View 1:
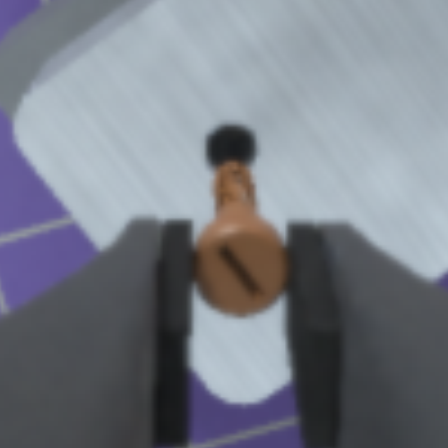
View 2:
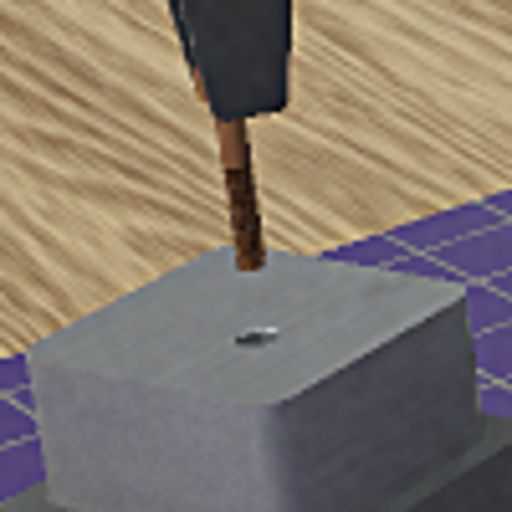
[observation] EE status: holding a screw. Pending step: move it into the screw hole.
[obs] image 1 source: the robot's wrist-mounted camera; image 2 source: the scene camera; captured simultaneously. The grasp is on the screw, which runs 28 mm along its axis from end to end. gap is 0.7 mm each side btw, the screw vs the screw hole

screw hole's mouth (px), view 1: (231, 151)
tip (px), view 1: (233, 180)
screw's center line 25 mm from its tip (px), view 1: (240, 261)
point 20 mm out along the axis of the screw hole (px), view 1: (235, 204)
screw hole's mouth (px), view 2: (258, 336)
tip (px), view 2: (252, 266)
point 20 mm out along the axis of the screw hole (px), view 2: (236, 191)
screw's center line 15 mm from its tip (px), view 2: (235, 156)
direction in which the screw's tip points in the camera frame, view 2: [0.10, 0.96, 0.26]
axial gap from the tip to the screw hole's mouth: 9.6 mm
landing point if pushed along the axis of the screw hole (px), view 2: (262, 335)
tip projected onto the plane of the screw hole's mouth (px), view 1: (231, 156)

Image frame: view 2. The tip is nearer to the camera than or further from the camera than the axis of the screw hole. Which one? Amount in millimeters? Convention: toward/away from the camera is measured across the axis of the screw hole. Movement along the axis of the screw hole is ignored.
further, 0.1 mm

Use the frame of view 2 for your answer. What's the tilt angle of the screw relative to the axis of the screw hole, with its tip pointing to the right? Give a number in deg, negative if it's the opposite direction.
0

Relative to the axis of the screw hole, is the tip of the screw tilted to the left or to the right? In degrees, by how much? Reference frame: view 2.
0°

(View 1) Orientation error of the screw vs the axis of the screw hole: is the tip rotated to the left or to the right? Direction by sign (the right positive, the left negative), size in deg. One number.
0
